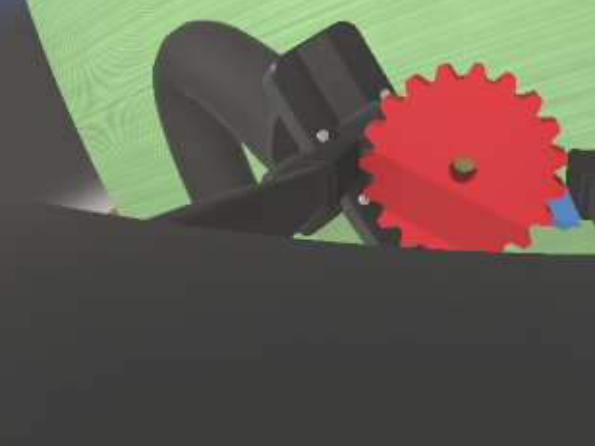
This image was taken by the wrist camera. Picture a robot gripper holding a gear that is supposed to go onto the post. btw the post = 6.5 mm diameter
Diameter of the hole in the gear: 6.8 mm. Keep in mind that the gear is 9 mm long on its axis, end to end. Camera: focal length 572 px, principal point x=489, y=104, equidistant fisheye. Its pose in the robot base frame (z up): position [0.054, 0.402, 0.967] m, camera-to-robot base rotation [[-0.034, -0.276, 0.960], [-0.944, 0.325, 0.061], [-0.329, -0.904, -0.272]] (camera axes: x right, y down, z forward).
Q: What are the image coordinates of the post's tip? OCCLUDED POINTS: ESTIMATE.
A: x=464, y=161
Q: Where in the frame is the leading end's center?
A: x=464, y=161
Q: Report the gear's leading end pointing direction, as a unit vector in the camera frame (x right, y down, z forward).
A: [0.01, -0.14, 0.99]
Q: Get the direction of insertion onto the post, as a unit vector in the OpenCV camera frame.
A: [0.01, -0.14, 0.99]
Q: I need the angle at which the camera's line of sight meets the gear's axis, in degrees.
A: 14
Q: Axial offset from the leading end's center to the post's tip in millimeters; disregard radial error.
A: Hard to tell from nearly end-on: probably 0 to 11 mm. A look from the side would help.
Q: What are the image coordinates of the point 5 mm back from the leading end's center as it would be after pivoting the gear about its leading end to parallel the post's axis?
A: x=463, y=166
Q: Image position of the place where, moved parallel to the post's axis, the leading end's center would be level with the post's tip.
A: x=465, y=159
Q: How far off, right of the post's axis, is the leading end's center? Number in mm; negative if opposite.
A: 0.1
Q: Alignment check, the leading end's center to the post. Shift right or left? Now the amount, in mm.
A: 0.1 mm left
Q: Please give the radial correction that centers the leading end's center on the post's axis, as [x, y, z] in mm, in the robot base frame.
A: [-0.1, 0.3, -0.5]
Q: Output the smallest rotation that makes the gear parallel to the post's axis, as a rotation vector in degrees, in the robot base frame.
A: [0, 0, -1]
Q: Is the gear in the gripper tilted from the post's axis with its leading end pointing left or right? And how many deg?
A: 1 degree left
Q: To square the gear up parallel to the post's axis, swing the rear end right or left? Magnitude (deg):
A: 1 degree left
